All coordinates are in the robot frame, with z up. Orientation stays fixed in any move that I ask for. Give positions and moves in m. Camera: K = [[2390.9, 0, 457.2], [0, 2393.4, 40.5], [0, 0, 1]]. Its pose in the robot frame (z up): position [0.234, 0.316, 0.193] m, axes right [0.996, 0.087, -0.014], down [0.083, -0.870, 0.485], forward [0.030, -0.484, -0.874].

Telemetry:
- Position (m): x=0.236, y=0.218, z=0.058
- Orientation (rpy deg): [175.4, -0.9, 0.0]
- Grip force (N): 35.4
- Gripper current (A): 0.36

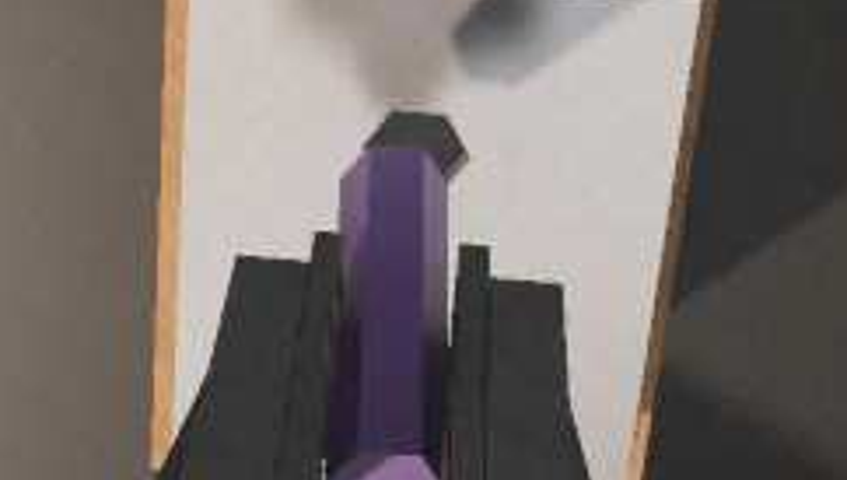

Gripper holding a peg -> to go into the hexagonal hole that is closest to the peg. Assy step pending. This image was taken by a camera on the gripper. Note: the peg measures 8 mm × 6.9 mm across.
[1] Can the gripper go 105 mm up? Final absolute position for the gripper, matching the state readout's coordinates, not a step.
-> x=0.236, y=0.218, z=0.163

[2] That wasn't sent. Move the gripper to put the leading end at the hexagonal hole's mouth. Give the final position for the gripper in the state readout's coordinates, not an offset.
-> x=0.238, y=0.216, z=0.050
